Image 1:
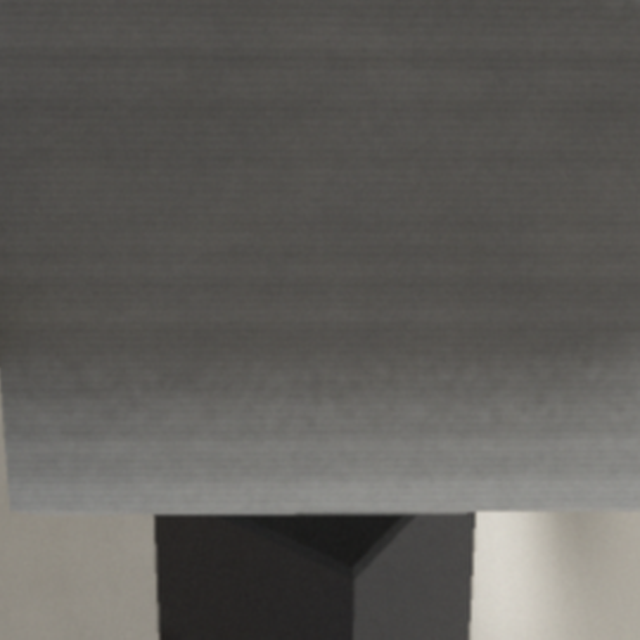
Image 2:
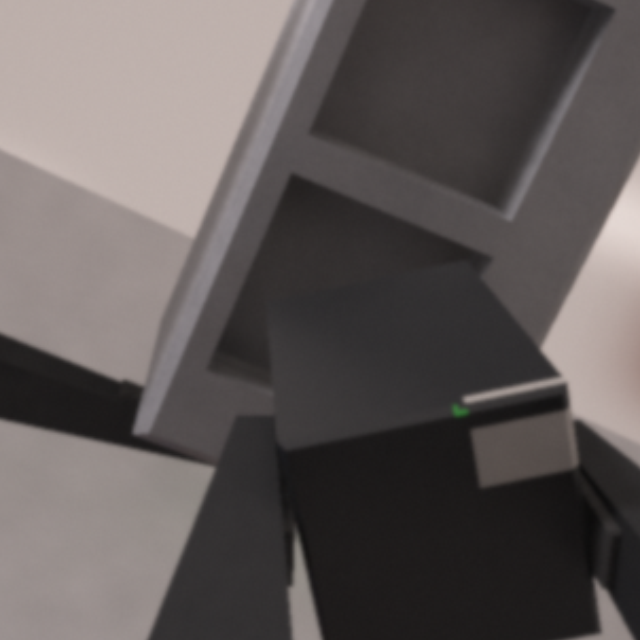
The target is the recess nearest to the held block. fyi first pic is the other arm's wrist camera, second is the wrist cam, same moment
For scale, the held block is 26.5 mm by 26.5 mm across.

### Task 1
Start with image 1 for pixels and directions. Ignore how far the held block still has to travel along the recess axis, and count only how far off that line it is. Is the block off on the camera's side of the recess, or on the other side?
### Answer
the other side

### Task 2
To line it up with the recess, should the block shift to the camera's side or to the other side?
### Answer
the camera's side

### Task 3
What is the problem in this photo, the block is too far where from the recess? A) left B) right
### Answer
A

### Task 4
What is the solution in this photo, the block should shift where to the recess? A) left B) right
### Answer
B

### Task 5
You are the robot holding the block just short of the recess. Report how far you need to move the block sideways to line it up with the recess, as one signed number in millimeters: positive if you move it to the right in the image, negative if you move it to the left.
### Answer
+2.9 mm
